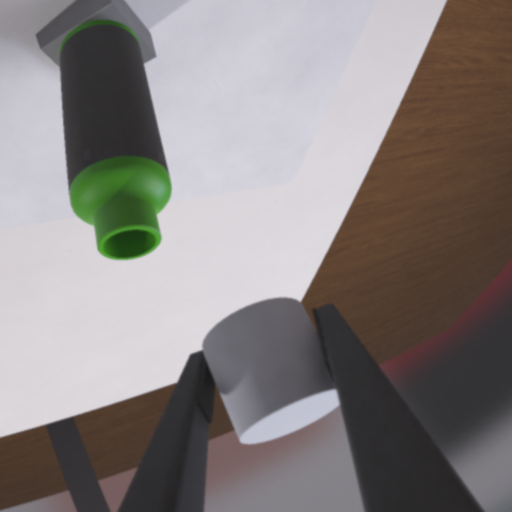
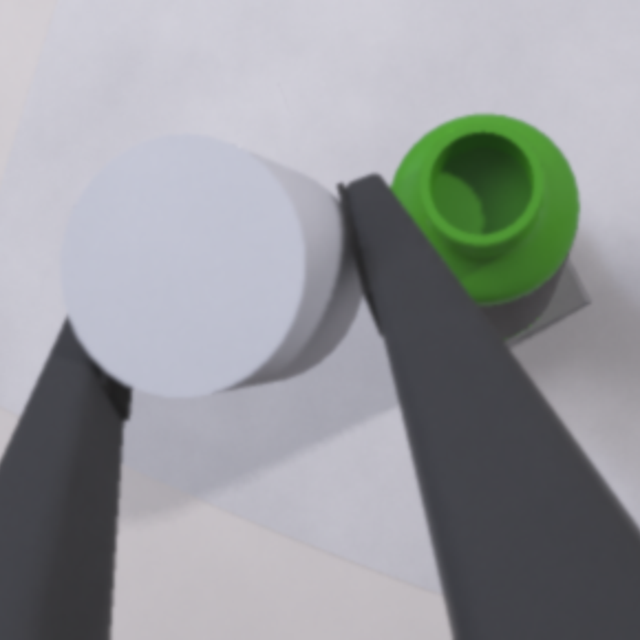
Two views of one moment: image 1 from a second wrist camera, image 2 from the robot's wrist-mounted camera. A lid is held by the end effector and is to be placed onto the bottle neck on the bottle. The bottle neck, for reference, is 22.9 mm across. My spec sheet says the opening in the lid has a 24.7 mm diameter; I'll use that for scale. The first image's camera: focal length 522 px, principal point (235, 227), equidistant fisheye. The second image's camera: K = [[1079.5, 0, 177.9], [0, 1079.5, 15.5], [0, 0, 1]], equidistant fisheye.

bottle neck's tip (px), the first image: (129, 244)
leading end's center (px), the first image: (253, 328)
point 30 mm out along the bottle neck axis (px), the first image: (145, 324)
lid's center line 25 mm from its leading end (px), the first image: (290, 409)
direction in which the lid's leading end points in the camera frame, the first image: [-0.37, -0.74, 0.57]
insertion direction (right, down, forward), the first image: [-0.26, -0.83, 0.49]
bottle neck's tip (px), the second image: (481, 182)
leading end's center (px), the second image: (257, 274)
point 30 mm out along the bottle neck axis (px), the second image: (477, 137)
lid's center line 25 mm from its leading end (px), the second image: (185, 266)
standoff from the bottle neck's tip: 47.2 mm
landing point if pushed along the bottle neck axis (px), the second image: (315, 313)
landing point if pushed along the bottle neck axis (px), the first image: (211, 189)
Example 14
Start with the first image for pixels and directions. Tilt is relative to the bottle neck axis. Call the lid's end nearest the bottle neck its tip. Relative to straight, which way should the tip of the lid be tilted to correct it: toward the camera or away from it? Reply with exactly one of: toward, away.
toward
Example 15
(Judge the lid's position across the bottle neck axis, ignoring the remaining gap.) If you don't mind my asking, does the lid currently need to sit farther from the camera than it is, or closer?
farther
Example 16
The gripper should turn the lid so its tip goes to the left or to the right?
So the tip goes to the right.
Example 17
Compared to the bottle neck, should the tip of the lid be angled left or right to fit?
Right.
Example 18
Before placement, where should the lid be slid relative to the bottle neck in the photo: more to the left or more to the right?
It should be slid more to the left.
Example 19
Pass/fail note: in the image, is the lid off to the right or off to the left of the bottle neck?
Off to the right
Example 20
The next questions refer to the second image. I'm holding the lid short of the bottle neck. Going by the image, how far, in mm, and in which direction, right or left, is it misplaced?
30.7 mm, left
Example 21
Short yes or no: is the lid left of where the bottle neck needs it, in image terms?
Yes
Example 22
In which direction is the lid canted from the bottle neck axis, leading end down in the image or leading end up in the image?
up
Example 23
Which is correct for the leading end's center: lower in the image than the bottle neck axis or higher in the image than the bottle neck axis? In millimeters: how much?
lower, 21.1 mm
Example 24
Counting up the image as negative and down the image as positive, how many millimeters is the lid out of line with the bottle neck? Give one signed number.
+21.1 mm
